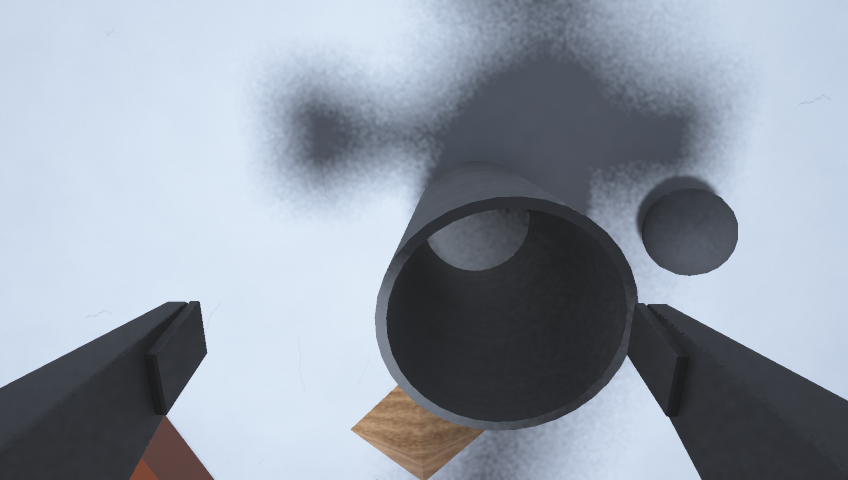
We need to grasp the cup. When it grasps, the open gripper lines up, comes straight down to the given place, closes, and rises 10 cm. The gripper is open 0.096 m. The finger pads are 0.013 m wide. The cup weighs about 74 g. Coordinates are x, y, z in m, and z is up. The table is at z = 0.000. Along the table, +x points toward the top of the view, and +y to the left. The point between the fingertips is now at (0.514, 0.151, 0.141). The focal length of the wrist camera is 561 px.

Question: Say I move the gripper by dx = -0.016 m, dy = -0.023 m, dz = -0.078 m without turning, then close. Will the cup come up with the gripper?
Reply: Yes.

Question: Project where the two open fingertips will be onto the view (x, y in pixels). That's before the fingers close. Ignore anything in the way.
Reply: (351, 258) and (613, 259)
